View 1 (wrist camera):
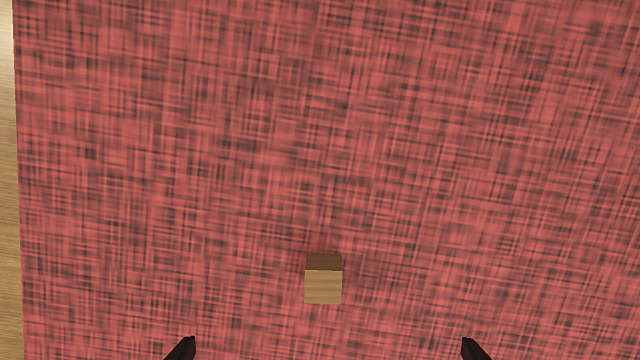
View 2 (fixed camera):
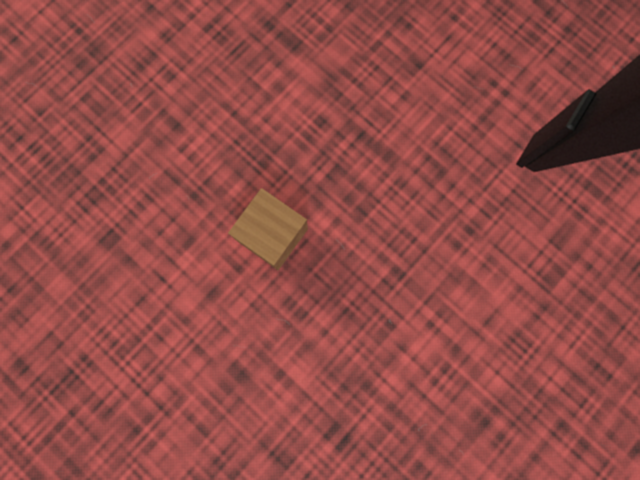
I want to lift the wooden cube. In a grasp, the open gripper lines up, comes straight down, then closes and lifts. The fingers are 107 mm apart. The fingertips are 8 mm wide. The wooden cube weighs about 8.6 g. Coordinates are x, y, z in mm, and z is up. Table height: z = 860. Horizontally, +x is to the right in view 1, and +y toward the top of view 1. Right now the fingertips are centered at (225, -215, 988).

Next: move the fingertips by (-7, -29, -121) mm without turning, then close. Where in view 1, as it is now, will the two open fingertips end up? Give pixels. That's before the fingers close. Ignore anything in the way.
(239, 267) and (396, 267)

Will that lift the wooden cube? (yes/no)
yes

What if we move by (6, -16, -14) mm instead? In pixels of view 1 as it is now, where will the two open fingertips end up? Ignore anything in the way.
(219, 355) and (461, 356)

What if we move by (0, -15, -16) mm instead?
(208, 348) and (447, 350)
